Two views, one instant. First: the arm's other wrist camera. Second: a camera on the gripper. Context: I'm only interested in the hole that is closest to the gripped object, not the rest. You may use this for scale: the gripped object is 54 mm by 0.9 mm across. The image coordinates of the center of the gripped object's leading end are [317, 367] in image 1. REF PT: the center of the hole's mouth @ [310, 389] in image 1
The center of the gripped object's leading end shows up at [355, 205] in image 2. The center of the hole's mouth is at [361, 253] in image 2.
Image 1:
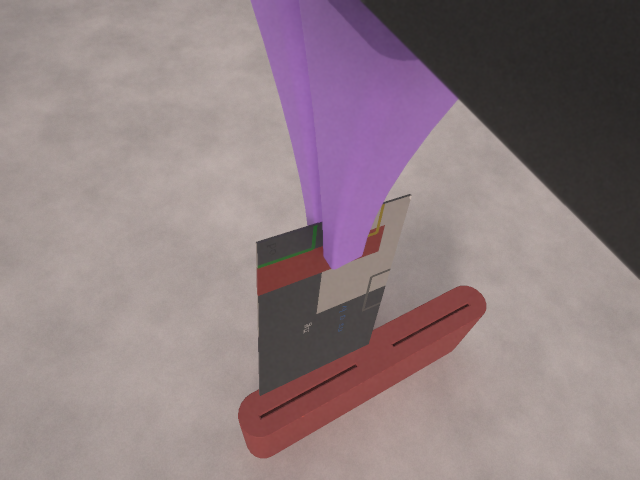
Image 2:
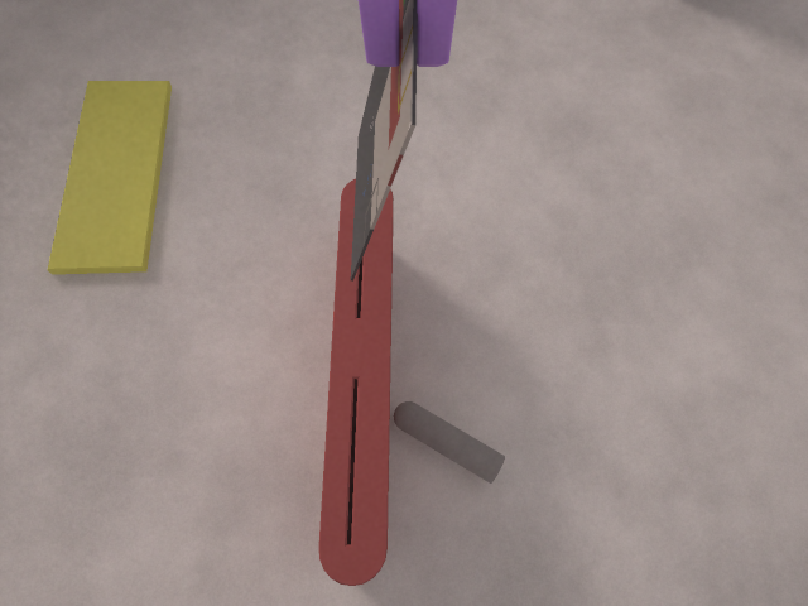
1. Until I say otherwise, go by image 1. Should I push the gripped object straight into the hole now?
Not yet. Swing the gripped object's upper end 11° nearer to the camera, pivoting on its lower end. Shift the gripped object 1 mm to the left and 1 mm further from the camera. Then guide it straight in.

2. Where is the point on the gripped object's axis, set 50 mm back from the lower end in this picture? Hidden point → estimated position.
[328, 293]

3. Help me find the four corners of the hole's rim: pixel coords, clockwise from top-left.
[261, 414], [354, 364], [355, 366], [263, 417]

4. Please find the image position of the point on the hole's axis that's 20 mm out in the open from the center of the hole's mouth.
[313, 376]

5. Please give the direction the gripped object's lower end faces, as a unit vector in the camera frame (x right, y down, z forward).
[-0.09, 0.73, 0.68]

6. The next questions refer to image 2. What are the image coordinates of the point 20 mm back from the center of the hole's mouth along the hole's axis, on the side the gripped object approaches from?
[360, 227]

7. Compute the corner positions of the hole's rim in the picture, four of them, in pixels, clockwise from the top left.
[362, 197], [365, 197], [360, 315], [356, 315]

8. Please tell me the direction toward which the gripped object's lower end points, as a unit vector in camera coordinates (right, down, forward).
[-0.22, 0.29, 0.93]

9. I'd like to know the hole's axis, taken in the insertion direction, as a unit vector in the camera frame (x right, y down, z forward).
[-0.07, 0.39, 0.92]

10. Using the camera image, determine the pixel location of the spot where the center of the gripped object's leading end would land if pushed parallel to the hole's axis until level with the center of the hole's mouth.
[357, 254]

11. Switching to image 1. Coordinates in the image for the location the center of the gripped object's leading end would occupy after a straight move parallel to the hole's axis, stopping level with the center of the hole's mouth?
[312, 392]

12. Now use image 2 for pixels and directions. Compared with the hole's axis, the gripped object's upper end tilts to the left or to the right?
right

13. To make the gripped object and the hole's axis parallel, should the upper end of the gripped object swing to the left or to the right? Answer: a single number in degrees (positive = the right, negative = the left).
-9
